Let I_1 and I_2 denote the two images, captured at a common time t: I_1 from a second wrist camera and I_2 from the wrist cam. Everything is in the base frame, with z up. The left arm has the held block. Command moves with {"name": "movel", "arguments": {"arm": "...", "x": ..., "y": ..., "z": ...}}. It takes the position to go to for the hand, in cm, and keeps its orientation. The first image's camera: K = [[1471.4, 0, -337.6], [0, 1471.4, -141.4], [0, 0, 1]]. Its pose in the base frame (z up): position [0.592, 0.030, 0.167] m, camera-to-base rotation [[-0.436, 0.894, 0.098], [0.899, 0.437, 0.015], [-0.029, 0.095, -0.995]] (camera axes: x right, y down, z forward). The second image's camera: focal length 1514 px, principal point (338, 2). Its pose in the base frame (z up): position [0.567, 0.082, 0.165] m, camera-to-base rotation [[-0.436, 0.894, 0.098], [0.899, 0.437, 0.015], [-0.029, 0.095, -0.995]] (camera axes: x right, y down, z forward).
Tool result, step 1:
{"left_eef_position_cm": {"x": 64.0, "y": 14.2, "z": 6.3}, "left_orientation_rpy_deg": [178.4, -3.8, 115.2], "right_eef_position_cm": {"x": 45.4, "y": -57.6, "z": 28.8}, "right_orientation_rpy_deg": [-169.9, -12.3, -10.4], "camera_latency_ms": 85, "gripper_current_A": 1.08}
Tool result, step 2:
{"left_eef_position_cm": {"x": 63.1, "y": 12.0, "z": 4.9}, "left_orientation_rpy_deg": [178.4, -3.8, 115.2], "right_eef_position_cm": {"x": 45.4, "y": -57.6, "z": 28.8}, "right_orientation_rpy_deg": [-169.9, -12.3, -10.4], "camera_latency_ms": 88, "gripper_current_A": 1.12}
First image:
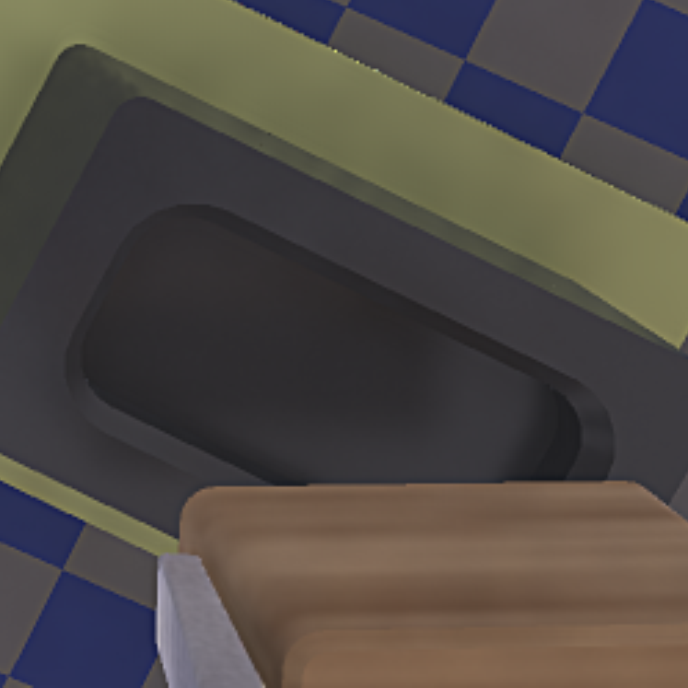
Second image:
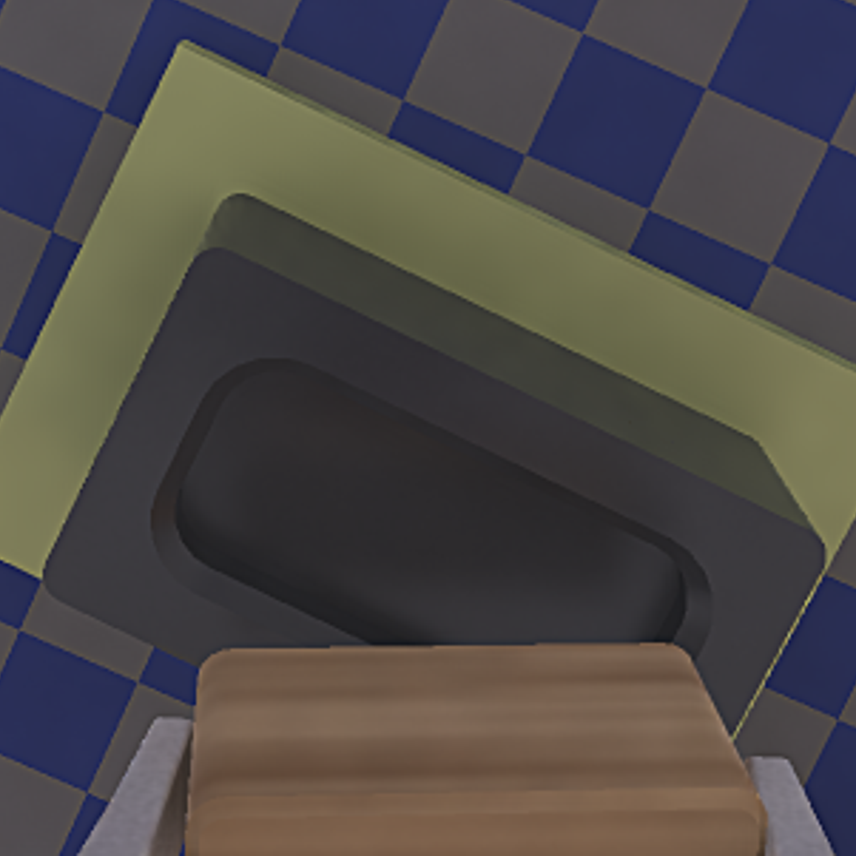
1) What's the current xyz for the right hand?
{"x": 45.4, "y": -57.6, "z": 28.8}
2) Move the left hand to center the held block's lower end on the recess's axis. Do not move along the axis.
{"name": "movel", "arguments": {"arm": "left", "x": 62.5, "y": 11.6, "z": 4.9}}
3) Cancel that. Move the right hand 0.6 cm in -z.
{"name": "movel", "arguments": {"arm": "right", "x": 45.4, "y": -57.6, "z": 28.2}}
